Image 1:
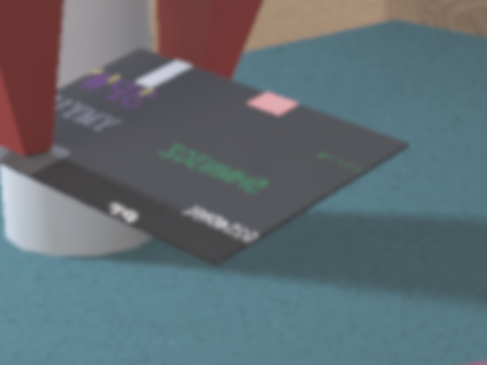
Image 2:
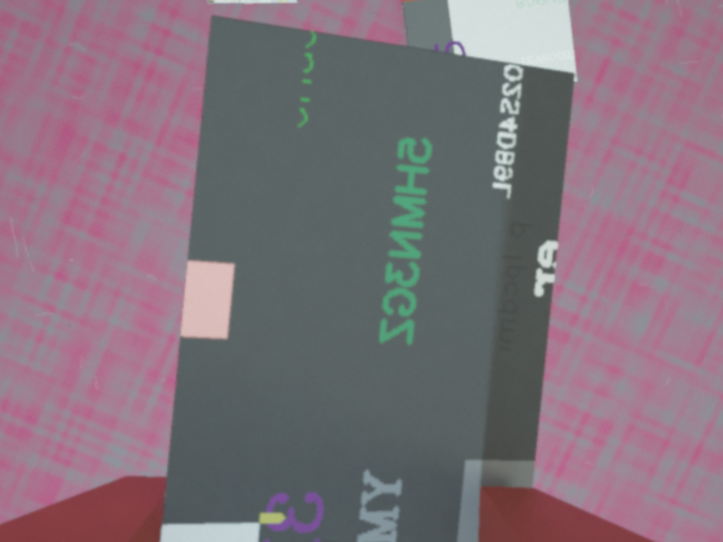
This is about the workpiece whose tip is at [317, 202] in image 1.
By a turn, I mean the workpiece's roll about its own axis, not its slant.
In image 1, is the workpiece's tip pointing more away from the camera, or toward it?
Toward

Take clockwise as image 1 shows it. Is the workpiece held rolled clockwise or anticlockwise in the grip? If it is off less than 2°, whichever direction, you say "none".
Anticlockwise
